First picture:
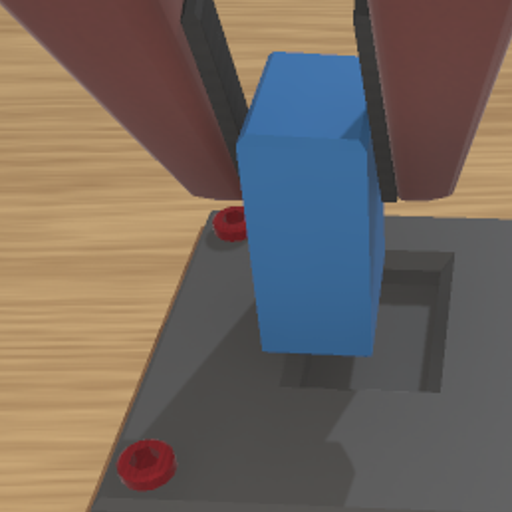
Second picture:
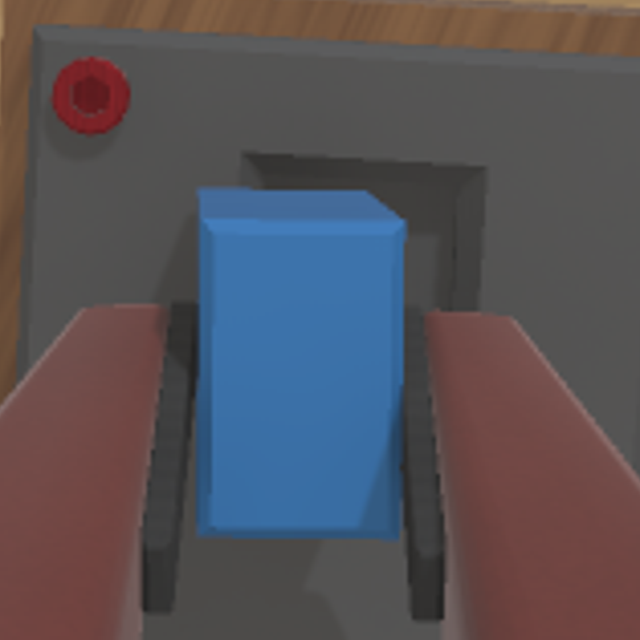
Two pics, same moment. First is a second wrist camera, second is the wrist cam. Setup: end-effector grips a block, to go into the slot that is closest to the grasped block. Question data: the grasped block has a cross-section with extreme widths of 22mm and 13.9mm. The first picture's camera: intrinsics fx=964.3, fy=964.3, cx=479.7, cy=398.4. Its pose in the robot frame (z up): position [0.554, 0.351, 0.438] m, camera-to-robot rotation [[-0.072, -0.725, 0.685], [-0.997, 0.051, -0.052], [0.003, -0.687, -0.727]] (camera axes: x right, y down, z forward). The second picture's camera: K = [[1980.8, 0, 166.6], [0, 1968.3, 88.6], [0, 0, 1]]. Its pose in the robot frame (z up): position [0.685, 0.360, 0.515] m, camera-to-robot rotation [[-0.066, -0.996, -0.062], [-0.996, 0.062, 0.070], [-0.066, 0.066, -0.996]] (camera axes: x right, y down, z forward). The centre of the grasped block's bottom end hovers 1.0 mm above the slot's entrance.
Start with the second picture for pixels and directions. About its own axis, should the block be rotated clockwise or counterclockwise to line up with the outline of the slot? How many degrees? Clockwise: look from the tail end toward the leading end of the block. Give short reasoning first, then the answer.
Across its leading end, its midline runs from (207, 318) to (352, 320)
Matched to the slot, that would run from (207, 315) to (352, 323)
So it's rolled about 2° counterclockwise
Answer: 2° clockwise
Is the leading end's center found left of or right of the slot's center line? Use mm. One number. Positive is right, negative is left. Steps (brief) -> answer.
Leading end at (279, 319), slot at (353, 327)
Gap along the axis ≈ 1.0 mm
Pushed straight in, it lands at (279, 317)
Its miss has a component of 73.8 px left
Scale that way ≈ 11.96 px/mm
Offset = 73.8 / 11.96 = 6.2 mm
Answer: -6.2
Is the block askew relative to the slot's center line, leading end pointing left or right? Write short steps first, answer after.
Leading end at (279, 319)
30 mm back along its center line: (300, 379)
If it were straight, that would be at (275, 399)
The difference has a component of 24.8 px right
At about 14.66 px/mm, that's 24.8 / 14.66 = 1.7 mm
Its tail end leans asin(1.7 / 30) = 3° that way, so its leading end points left
Answer: left
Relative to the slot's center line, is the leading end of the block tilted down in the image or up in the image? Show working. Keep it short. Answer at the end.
Leading end at (279, 319)
30 mm back along its center line: (300, 379)
If it were straight, that would be at (275, 399)
The difference has a component of 19.6 px up in the image
At about 14.36 px/mm, that's 19.6 / 14.36 = 1.4 mm
Its tail end leans asin(1.4 / 30) = 3° that way, so its leading end points down in the image
Answer: down
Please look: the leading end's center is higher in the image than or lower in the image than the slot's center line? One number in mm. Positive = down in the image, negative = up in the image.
-0.8
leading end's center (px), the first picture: (327, 305)
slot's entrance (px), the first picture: (373, 314)
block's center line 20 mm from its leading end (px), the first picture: (319, 176)
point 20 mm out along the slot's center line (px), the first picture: (360, 191)
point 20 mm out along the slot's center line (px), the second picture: (361, 378)
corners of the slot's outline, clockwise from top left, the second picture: (262, 176), (462, 188), (443, 477), (246, 464)
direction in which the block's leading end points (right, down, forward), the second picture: [0.01, -0.02, 1.00]
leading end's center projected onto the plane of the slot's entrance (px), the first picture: (328, 311)
